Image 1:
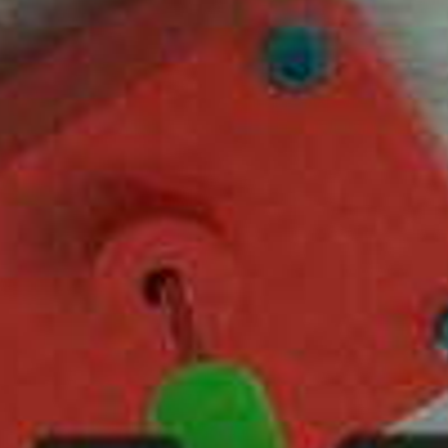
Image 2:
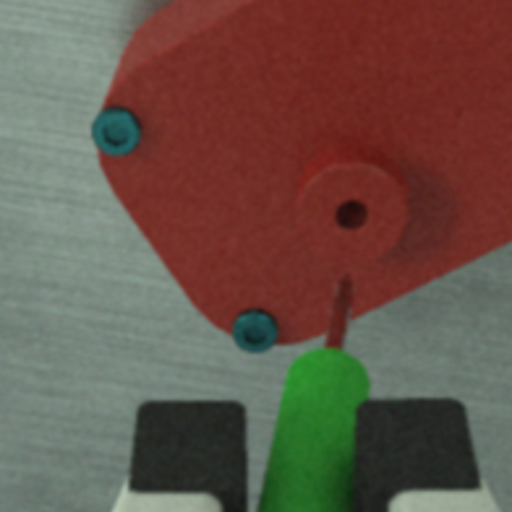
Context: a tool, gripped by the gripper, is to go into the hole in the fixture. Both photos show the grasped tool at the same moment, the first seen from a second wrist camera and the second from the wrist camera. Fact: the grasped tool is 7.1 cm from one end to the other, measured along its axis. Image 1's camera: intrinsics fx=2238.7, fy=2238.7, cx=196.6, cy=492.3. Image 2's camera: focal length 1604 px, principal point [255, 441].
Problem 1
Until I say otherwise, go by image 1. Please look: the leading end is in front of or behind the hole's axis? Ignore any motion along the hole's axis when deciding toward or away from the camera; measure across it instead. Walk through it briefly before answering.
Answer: Image 1: leading end at [169, 275], hole at [162, 288]
Image 2: leading end at [347, 274], hole at [352, 215]
Let g be the gap along the axis, d the offset away from image 1's camera, and s the offset to the right in image 1
s ≈ 0.7 mm
In image 1 it looks -1.0 mm out along the axis: 0.45 g + 0.89 d = -1.0
In image 2 it looks 7.0 mm out along the axis: 0.43 g - 0.9 d + 0.07 s = 7.0
Solving: g = 6.7 mm, d = -4.5 mm
Answer: in front

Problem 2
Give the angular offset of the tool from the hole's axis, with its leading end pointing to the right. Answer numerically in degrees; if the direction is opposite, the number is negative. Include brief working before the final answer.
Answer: Leading end at [169, 275]
20 mm back along its center line: [200, 383]
If it were straight, that would be at [182, 388]
The difference has a component of 18.2 px to the right
At about 12.65 px/mm, that's 18.2 / 12.65 = 1.4 mm
Its rear end leans asin(1.4 / 20) = 4° that way, so its leading end points to the left
Answer: -4

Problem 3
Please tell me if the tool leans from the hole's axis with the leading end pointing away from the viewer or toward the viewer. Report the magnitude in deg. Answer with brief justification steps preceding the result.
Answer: Leading end at [169, 275]
20 mm back along its center line: [200, 383]
If it were straight, that would be at [182, 388]
The difference has a component of 2.2 px toward the viewer
At about 11.05 px/mm, that's 2.2 / 11.05 = 0.2 mm
Its rear end leans asin(0.2 / 20) = 1° that way, so its leading end points away from the viewer
Answer: 1° away
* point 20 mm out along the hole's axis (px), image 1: [174, 397]
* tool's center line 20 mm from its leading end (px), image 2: [332, 359]
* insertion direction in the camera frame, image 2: [0.06, -0.55, 0.83]
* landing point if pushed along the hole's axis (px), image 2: [348, 249]
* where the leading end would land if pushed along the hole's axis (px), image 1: [166, 242]
